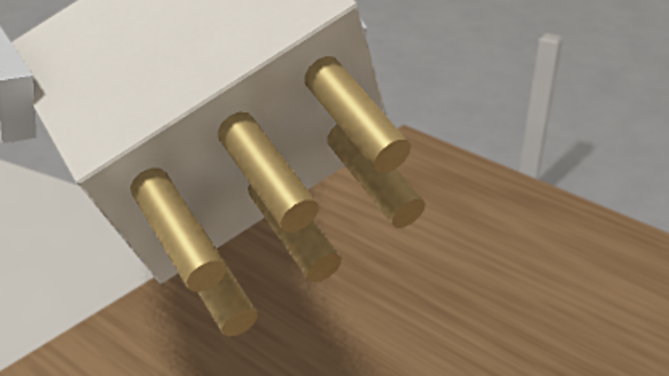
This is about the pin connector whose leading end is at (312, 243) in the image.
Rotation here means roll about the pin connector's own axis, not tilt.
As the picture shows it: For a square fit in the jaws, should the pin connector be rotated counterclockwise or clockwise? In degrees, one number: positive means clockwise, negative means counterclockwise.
30.5
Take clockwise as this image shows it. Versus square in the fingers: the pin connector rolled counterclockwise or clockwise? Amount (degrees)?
counterclockwise, 30.5 deg
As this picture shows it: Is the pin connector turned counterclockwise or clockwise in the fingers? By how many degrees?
counterclockwise, 30.5 deg
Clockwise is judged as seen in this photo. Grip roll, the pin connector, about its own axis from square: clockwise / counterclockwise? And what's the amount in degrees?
counterclockwise, 30.5 deg
